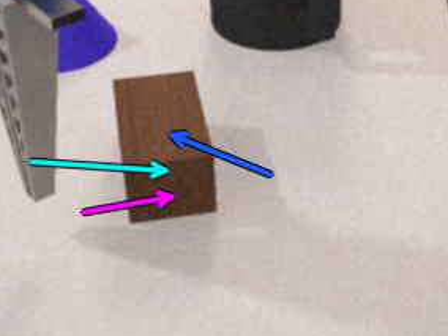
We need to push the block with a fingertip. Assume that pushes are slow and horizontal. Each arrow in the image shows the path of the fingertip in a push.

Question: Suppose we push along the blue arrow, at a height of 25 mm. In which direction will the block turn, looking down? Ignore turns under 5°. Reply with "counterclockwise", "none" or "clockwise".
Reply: clockwise
